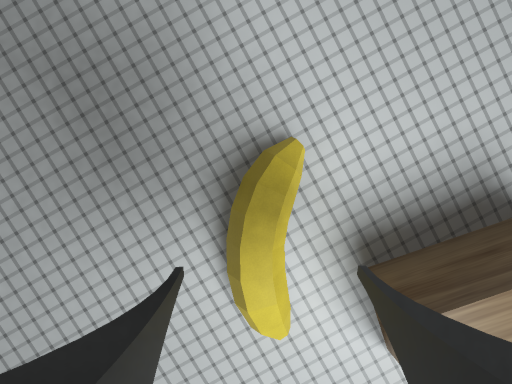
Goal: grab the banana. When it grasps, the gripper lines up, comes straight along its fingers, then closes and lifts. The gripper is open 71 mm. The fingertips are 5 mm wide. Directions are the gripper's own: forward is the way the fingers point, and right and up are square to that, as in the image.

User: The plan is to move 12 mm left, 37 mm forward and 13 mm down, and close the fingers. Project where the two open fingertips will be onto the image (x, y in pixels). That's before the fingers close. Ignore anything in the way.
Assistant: (182, 248) and (307, 247)

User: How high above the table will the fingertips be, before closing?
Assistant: 11 mm

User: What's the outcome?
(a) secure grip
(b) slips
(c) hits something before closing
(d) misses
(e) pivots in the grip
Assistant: a

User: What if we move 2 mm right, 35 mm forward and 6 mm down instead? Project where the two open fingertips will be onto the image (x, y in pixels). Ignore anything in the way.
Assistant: (203, 239) and (332, 239)

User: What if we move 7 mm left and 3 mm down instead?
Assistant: (166, 277) and (339, 275)
